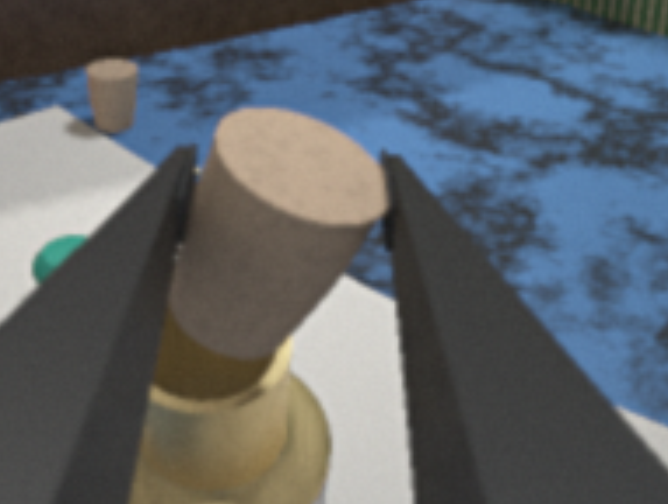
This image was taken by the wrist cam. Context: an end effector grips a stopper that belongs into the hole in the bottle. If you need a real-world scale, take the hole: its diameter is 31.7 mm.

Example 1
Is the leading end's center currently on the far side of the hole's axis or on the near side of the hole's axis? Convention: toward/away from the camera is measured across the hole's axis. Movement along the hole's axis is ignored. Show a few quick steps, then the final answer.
Leading end at [230, 310], hole at [204, 340]
Gap along the axis ≈ 16.8 mm
Pushed straight in, it lands at [231, 356]
Its miss has a component of 17.2 px to the near side
Scale that way ≈ 3.75 px/mm
Offset = 17.2 / 3.75 = 4.6 mm
So: Near side
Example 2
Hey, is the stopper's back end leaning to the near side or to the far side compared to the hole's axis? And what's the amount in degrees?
Far side, 8 deg
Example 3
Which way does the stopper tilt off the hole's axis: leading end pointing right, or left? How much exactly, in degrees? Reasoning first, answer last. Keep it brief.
Leading end at [230, 310]
30 mm back along its center line: [286, 199]
If it were straight, that would be at [227, 208]
The difference has a component of 60.6 px right
At about 5.71 px/mm, that's 60.6 / 5.71 = 10.6 mm
Its back end leans asin(10.6 / 30) = 21° that way, so its leading end points left
So: Left, 21 deg
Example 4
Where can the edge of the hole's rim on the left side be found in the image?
[130, 341]
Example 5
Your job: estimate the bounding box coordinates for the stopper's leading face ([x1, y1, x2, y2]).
[169, 267, 289, 358]
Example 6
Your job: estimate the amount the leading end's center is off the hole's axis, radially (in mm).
7.3 mm
